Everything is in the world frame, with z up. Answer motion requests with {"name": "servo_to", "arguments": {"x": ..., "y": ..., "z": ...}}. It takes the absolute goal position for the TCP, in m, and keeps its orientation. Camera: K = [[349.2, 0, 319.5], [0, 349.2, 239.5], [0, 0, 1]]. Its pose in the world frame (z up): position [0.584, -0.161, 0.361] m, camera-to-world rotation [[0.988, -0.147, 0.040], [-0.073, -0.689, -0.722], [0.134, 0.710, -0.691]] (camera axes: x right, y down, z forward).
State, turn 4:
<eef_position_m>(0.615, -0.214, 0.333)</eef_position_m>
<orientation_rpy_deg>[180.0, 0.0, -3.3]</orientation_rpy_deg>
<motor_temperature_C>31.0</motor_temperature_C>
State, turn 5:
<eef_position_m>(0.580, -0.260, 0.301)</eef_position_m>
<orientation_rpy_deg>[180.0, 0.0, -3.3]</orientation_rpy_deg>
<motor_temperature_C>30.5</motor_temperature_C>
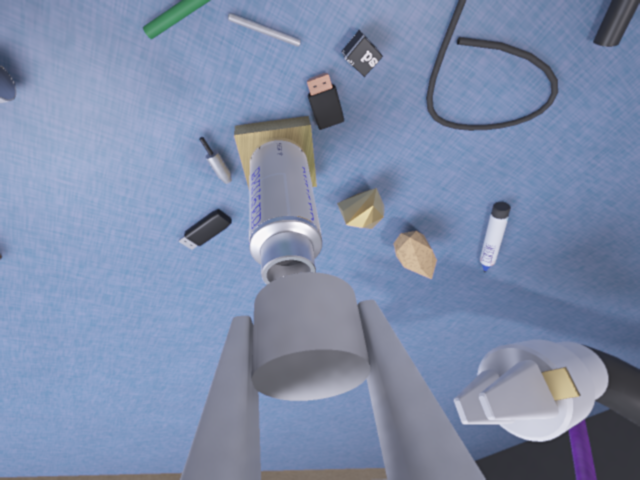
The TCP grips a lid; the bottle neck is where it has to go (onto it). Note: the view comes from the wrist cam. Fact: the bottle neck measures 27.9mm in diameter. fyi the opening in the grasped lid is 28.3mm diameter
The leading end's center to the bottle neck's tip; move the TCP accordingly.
{"name": "servo_to", "arguments": {"x": 0.572, "y": -0.302, "z": 0.254}}
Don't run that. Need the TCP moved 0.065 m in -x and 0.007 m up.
{"name": "servo_to", "arguments": {"x": 0.515, "y": -0.260, "z": 0.308}}
